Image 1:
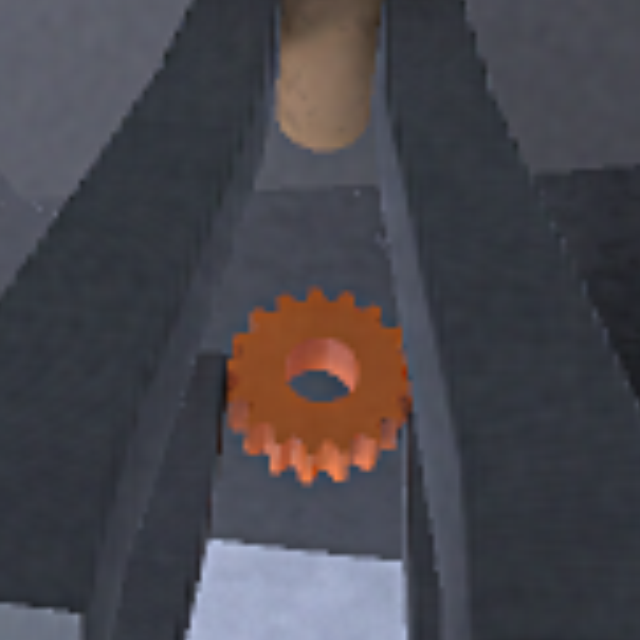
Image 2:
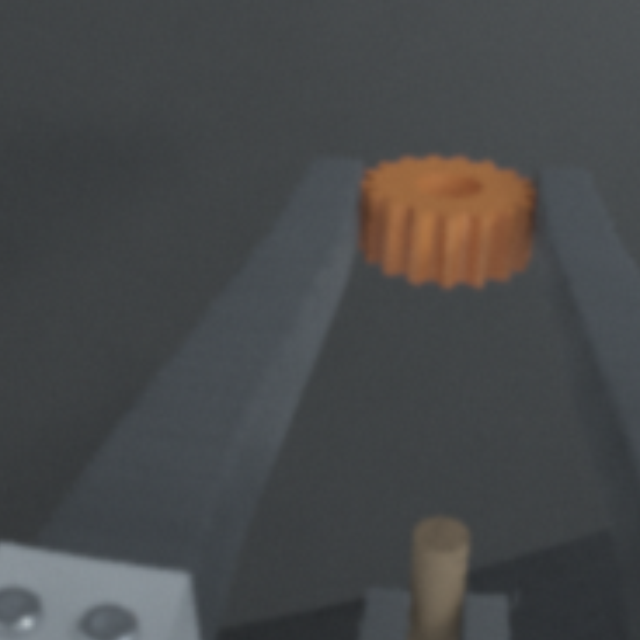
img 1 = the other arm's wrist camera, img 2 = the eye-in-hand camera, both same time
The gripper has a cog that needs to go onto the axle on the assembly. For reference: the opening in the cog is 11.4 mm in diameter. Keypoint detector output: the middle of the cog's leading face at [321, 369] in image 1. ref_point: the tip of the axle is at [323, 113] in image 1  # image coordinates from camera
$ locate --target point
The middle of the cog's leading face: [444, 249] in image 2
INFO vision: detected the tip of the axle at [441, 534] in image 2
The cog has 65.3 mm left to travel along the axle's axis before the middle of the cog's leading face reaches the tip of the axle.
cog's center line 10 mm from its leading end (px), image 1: [317, 396]
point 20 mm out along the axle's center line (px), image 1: [315, 205]
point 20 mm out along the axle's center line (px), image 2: [447, 459]
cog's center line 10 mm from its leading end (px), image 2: [448, 195]
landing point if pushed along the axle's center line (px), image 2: [426, 535]
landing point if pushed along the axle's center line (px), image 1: [348, 118]
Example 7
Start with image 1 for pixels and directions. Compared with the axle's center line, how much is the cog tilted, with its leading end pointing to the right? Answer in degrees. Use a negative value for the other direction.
1
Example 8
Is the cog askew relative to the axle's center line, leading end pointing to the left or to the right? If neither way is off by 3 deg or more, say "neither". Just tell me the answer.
neither
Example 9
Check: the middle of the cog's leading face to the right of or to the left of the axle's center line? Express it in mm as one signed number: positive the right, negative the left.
3
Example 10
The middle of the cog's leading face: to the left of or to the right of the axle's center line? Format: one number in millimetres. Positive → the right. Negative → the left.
3
